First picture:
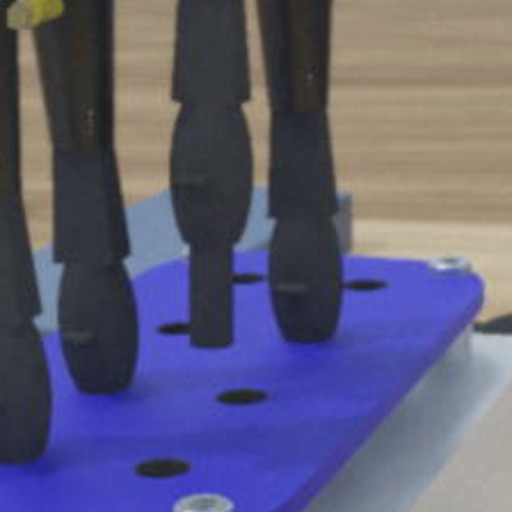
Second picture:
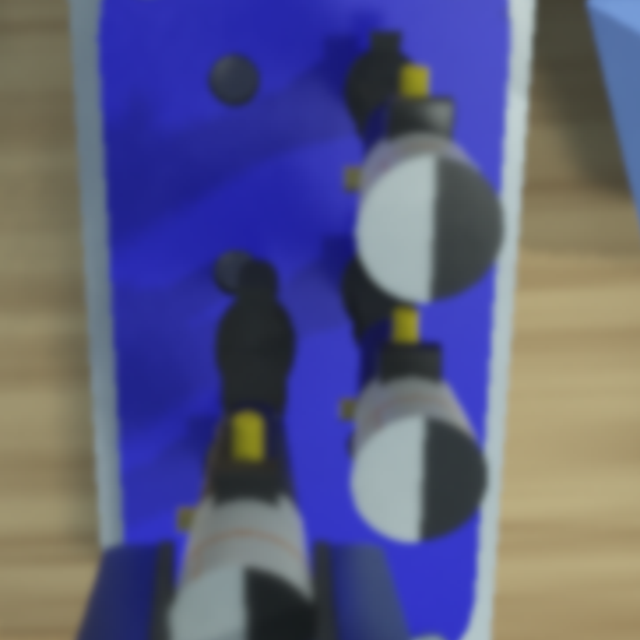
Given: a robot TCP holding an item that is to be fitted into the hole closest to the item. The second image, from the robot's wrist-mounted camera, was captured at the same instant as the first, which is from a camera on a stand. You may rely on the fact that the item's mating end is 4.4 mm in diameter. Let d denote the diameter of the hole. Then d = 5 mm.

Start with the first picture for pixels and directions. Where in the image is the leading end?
(211, 344)
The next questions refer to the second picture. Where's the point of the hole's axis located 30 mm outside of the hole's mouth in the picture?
(235, 371)
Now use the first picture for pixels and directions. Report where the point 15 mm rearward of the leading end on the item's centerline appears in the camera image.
(211, 190)
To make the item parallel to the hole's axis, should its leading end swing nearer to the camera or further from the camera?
Further
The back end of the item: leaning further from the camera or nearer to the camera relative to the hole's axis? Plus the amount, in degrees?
5° further
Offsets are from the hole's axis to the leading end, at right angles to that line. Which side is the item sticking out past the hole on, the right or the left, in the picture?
left
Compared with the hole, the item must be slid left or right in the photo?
Right
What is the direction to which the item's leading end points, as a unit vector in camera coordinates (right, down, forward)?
[-0.02, 0.94, 0.34]
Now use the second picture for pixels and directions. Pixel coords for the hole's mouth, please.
(236, 273)
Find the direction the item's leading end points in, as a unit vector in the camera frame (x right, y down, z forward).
[0.02, -0.57, 0.82]
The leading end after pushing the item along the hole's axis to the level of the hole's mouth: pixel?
(257, 260)
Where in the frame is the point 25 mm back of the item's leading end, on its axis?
(253, 383)
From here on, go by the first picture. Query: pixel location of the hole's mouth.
(241, 396)
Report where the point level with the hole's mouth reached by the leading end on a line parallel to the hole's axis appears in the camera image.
(214, 399)
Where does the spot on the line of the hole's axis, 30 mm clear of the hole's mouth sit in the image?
(224, 91)
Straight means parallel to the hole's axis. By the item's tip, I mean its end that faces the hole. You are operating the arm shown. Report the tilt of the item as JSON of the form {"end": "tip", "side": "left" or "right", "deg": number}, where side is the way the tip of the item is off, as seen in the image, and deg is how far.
{"end": "tip", "side": "left", "deg": 3}
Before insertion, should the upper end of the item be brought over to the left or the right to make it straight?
left
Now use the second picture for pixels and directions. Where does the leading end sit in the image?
(258, 276)
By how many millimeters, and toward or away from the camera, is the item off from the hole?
1.4 mm toward the camera.
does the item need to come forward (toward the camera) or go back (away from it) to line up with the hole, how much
back, 1.4 mm
